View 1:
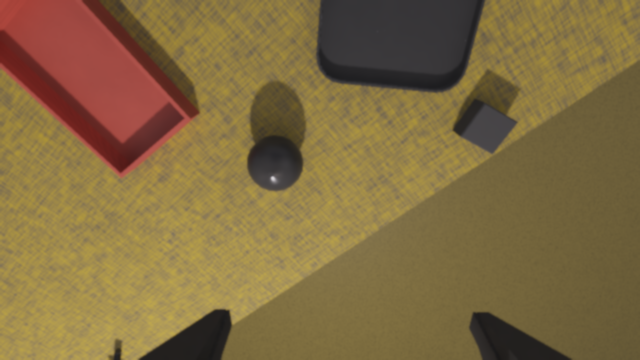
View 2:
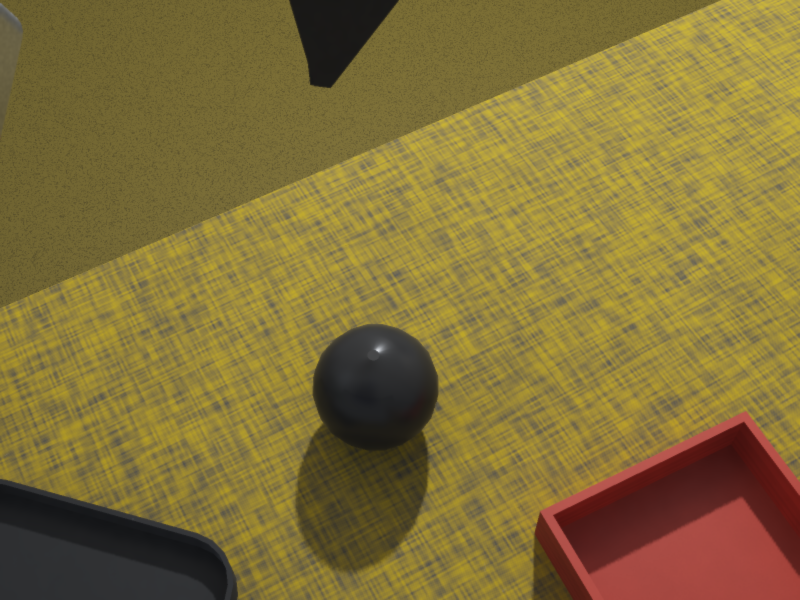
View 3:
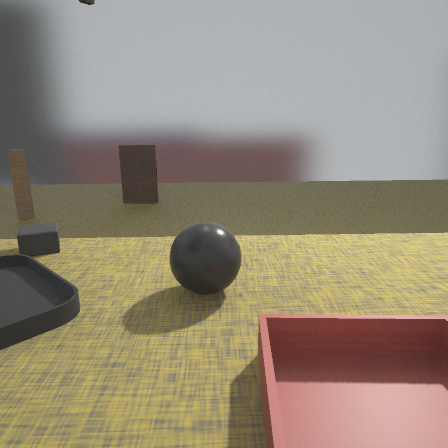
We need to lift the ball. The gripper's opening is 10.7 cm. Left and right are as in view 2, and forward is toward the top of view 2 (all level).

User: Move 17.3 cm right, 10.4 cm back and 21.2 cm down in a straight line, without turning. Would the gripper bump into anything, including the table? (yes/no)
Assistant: no
